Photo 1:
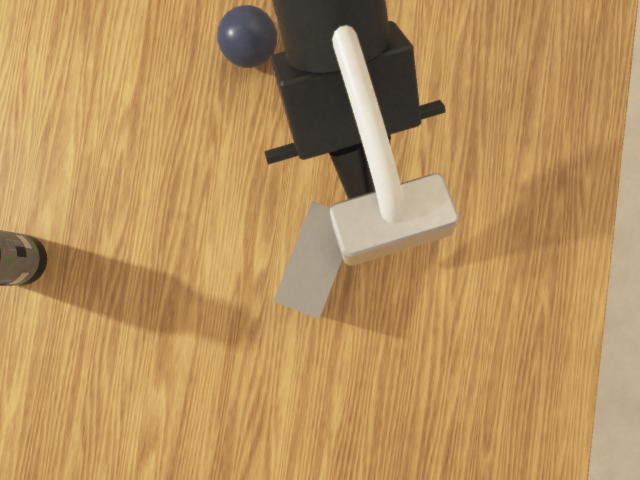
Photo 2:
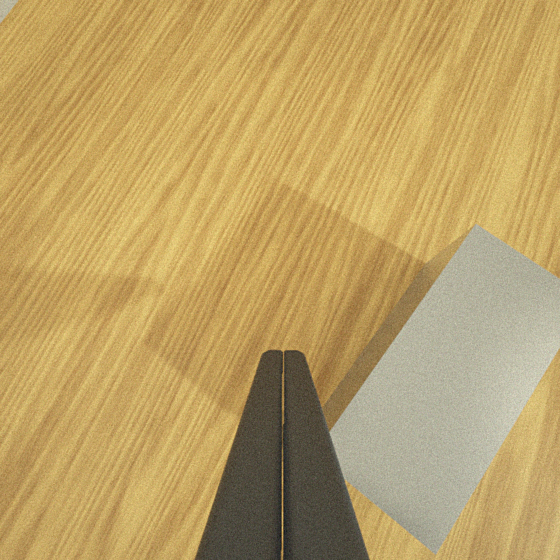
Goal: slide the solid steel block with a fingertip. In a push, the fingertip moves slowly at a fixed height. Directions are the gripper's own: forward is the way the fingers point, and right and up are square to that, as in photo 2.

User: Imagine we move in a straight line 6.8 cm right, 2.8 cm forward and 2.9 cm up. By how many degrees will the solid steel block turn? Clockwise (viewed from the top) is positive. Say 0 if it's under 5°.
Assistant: 15
